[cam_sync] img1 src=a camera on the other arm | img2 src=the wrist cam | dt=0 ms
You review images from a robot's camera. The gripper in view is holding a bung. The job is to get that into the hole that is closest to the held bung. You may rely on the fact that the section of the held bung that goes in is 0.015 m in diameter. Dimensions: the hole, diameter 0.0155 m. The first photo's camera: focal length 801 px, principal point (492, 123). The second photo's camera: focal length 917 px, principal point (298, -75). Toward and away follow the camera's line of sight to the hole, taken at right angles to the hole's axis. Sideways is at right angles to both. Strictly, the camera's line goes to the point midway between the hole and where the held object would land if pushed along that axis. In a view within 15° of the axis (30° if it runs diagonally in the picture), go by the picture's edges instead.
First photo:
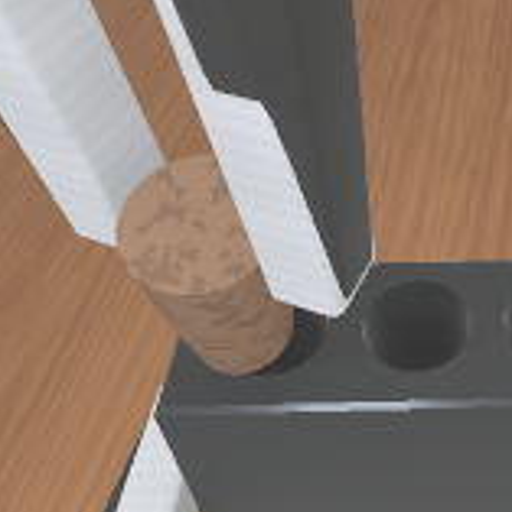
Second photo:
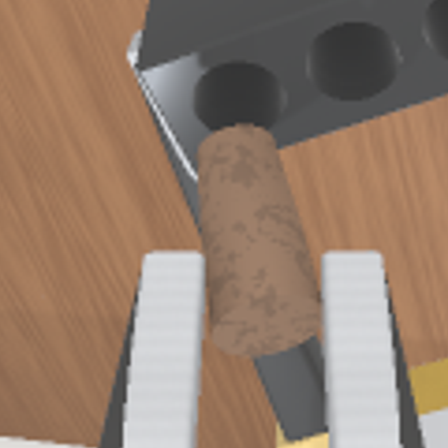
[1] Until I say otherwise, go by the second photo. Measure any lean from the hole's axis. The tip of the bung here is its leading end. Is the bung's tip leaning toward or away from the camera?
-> It's leaning toward the camera.
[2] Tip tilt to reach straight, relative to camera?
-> 12° away from the camera.
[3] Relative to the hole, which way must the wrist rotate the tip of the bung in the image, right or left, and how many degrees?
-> Right, 11 degrees
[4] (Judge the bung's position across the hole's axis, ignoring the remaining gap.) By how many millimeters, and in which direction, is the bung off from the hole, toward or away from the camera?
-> 4.9 mm away from the camera
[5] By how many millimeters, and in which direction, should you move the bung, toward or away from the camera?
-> 4.9 mm toward the camera
